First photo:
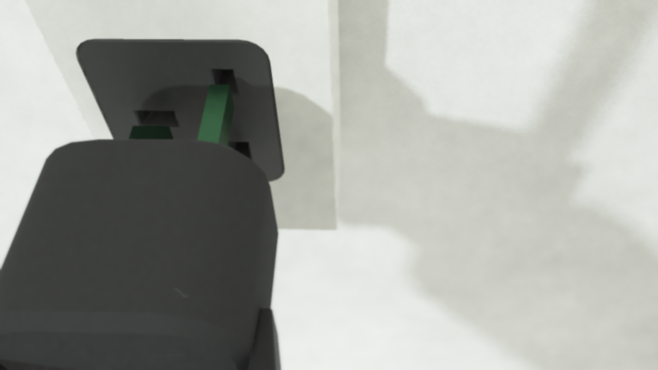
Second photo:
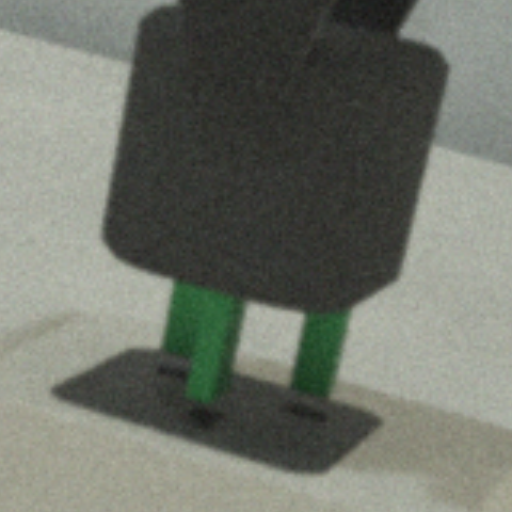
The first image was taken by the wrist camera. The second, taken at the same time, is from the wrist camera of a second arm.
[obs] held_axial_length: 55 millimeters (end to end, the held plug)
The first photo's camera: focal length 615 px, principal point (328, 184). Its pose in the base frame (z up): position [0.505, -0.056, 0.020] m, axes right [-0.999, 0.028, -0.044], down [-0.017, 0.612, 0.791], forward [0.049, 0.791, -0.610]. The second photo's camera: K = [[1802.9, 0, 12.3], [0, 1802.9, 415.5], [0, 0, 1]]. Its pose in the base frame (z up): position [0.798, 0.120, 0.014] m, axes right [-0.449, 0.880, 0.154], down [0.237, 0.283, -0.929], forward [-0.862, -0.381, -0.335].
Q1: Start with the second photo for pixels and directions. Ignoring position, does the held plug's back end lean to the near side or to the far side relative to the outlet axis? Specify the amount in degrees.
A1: 0°

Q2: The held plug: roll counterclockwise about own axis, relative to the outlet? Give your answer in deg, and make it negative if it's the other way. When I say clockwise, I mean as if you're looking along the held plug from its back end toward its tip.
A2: 0

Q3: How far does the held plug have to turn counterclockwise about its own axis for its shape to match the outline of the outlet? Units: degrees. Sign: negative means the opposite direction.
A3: 0

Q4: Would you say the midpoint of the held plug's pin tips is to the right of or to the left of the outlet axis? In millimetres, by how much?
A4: Right, 0.1 mm

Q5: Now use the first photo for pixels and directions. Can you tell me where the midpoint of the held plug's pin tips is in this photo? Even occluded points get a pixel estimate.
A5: (187, 130)

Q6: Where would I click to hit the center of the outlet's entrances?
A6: (190, 119)

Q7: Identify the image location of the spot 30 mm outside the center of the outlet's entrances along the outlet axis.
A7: (161, 232)

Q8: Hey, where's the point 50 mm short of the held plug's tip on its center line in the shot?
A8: (135, 349)

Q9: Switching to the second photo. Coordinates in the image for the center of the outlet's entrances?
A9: (219, 406)

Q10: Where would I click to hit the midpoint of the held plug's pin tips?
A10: (224, 386)

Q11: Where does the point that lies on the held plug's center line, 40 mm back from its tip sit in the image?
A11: (278, 131)

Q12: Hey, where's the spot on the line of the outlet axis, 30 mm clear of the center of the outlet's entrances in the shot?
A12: (258, 218)

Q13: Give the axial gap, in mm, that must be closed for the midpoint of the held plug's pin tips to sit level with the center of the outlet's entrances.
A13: 3.3 mm

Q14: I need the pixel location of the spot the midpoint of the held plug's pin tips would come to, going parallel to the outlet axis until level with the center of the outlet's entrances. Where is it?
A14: (220, 406)

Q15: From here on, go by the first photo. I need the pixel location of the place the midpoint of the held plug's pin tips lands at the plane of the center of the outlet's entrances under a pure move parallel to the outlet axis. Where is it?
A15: (190, 119)
